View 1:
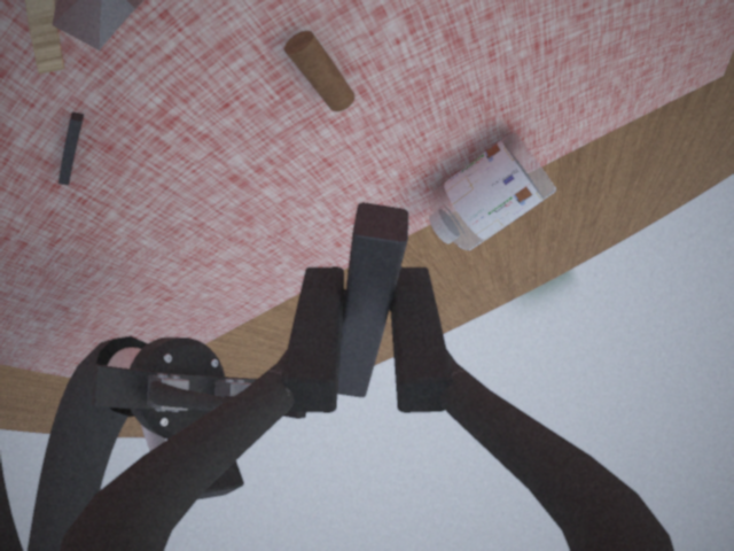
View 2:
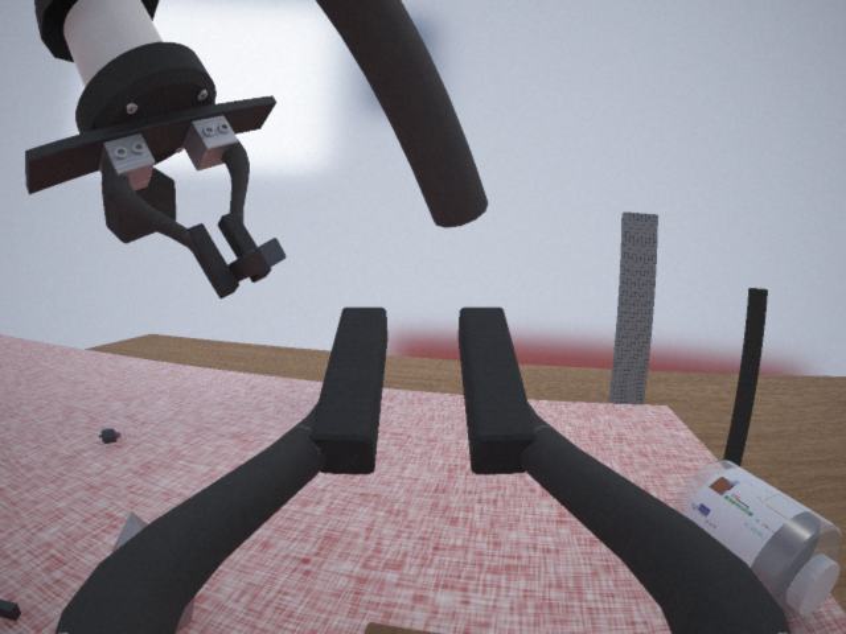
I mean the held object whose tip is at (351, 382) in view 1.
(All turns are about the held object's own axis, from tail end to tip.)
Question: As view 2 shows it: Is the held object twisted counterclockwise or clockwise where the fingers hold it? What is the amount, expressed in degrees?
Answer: counterclockwise, 5.7 deg
